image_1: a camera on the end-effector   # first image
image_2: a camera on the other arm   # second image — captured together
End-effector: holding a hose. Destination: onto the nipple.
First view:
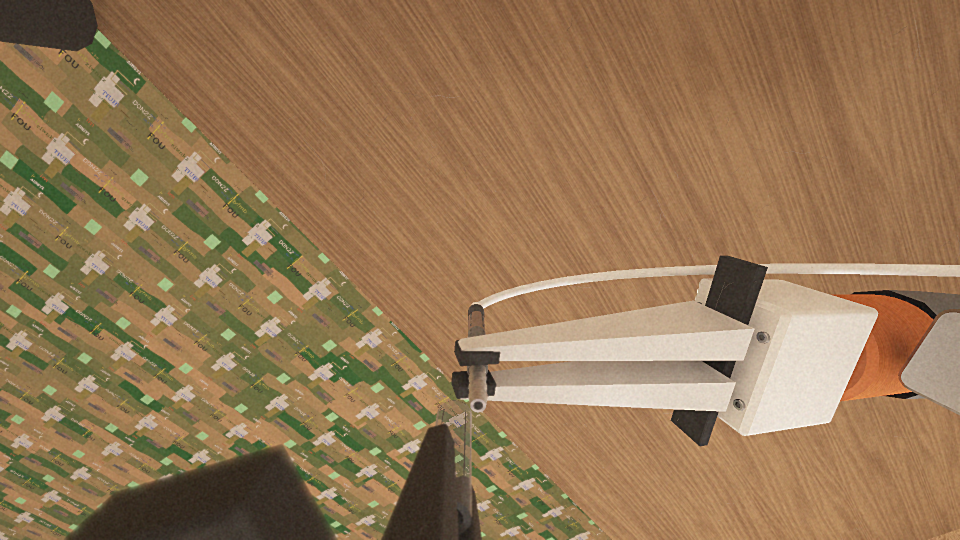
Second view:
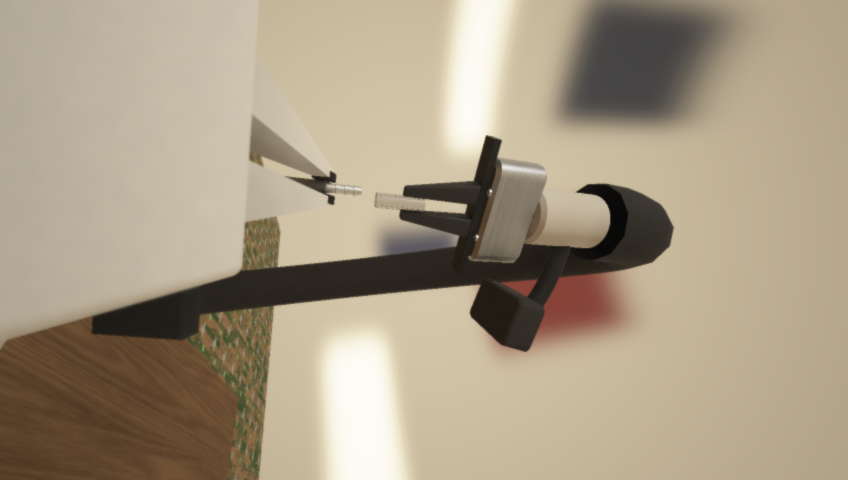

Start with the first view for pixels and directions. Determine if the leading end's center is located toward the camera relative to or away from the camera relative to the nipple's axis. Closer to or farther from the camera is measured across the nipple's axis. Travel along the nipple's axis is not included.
Toward
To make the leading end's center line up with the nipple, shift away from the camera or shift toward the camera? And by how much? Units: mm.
4 mm away
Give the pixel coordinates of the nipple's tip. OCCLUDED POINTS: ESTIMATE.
x=478, y=405
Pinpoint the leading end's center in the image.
x=454, y=414
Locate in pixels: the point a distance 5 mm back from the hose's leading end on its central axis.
x=453, y=426
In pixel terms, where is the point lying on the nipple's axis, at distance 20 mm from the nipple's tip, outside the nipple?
x=479, y=452
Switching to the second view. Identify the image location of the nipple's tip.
x=361, y=191
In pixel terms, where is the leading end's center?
x=375, y=199
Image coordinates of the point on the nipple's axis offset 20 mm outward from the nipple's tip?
x=393, y=194
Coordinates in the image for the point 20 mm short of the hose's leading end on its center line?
x=405, y=202
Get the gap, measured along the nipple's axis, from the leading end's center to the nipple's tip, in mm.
10
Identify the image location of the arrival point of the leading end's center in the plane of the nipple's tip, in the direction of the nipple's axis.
x=360, y=198
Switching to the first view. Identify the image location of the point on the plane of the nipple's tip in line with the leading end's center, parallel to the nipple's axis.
x=455, y=393
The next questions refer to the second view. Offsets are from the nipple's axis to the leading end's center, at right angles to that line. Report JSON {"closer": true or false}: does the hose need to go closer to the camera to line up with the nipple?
{"closer": true}
